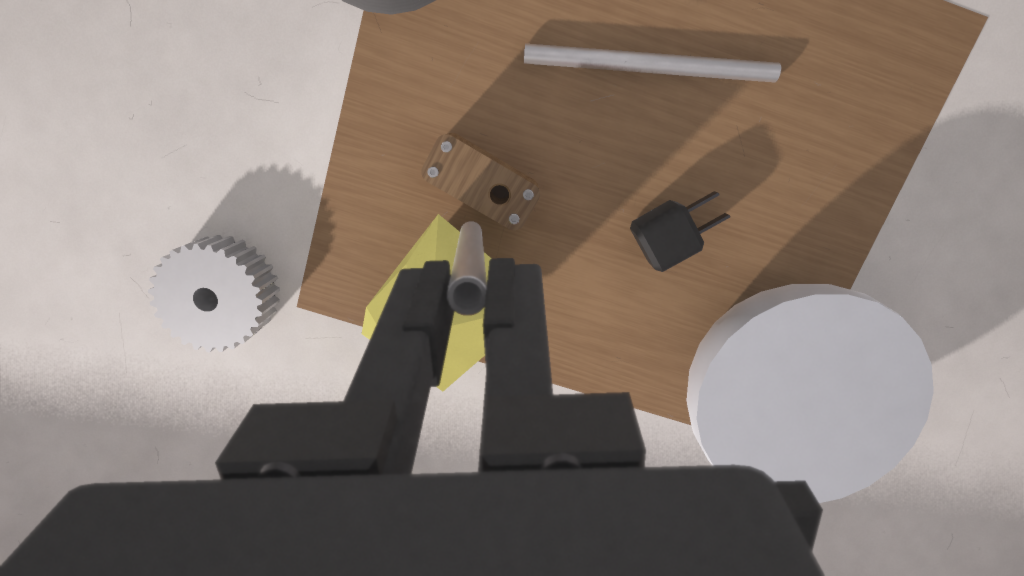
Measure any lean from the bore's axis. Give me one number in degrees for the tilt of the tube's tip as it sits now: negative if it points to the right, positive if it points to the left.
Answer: +4°
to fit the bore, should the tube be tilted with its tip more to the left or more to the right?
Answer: right
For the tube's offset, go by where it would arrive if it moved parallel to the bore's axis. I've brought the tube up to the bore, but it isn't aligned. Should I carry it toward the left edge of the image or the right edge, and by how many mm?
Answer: The right edge, 10.7 mm
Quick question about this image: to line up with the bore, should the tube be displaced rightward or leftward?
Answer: It should be displaced rightward.
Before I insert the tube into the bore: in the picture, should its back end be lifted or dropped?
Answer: Dropped
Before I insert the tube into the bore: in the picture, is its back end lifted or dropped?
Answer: Lifted
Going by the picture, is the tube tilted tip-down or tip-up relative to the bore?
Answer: tip-down
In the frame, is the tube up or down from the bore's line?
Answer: It's down from the line in the frame.
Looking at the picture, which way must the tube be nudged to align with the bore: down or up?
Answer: Up
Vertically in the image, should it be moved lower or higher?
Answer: Higher
